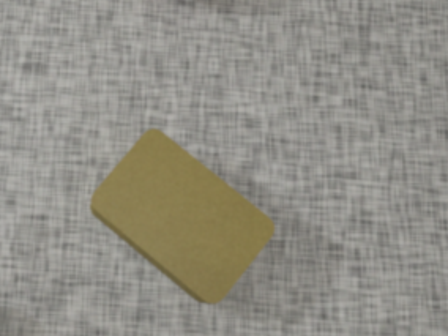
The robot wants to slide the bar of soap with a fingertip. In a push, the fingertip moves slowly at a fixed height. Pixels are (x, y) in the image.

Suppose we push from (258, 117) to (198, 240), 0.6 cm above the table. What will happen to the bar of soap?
It slides, and turns clockwise by about 35° (seen from above).
